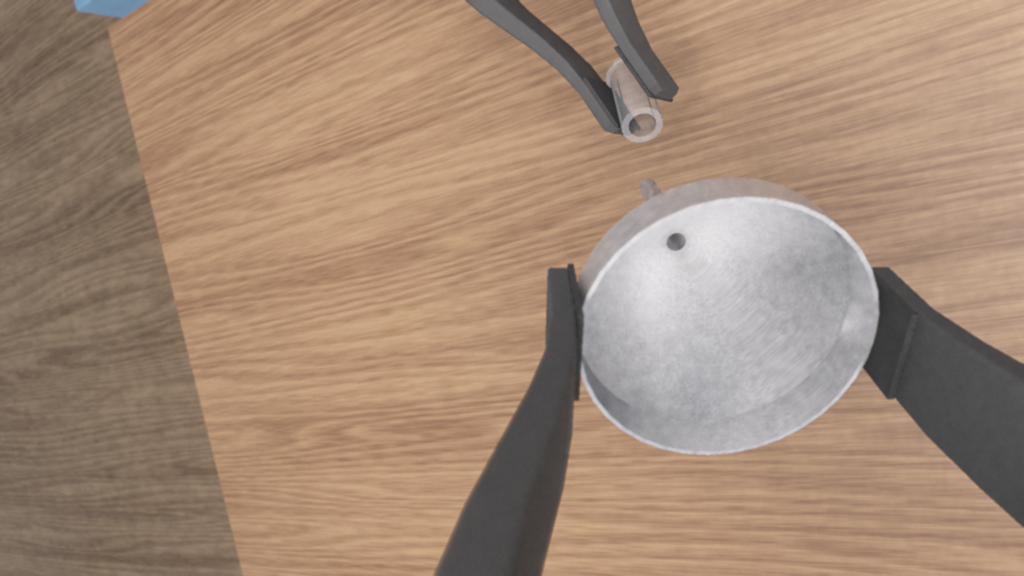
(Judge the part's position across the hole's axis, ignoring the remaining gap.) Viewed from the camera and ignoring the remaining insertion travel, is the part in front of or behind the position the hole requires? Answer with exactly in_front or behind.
in_front

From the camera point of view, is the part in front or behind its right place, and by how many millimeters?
In front, 1 mm

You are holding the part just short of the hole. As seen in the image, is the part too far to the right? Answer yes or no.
No

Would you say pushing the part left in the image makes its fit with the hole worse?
Yes

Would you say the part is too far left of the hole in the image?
Yes

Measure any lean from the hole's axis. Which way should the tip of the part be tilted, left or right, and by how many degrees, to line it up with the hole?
Right, 5 degrees

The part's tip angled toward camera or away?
away

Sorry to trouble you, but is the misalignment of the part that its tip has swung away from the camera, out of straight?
Yes
